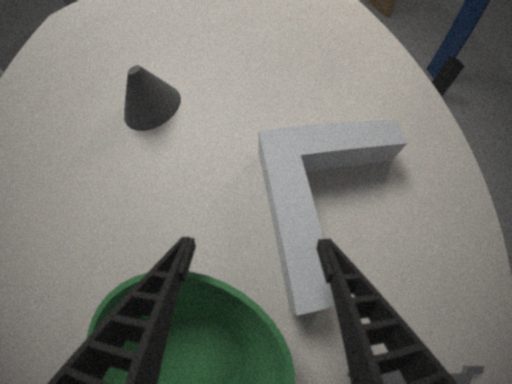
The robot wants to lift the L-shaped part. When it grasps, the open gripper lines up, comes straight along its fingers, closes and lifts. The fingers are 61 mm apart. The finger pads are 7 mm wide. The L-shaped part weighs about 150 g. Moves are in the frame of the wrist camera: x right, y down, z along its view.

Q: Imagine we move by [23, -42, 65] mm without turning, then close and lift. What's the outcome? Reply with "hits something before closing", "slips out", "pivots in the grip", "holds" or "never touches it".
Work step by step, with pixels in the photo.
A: Open fingertips: [246, 169] and [325, 171]
Their height above the table: 10 mm
Way in: clear.
The fingers overlap it by 35 mm from their tips.
Width at the pads: 28 mm
Once gripped, the pads press on it about 5° from head-on.
Weight: about 150 g
Center of mass: [320, 181]
The pads can hold that.
Answer: holds

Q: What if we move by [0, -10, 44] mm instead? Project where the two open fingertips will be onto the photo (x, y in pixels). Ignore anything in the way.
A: [211, 214] and [301, 215]

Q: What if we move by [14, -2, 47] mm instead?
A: [232, 225] and [319, 226]
